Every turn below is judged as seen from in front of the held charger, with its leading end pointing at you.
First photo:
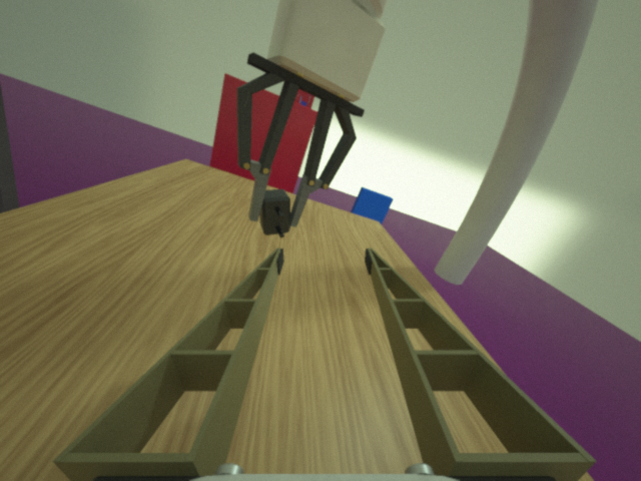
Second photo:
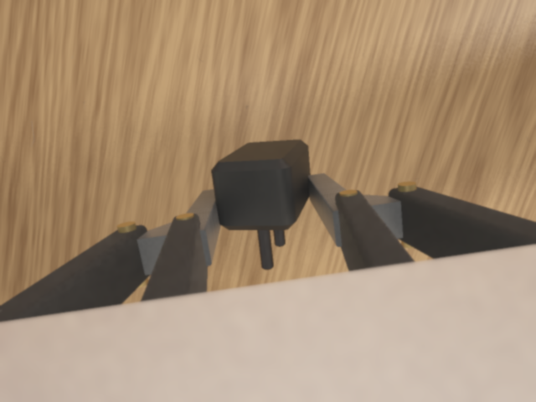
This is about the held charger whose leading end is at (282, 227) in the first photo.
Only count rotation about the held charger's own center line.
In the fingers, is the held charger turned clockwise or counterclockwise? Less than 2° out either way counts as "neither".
Counterclockwise
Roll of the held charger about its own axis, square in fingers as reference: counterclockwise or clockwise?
Counterclockwise
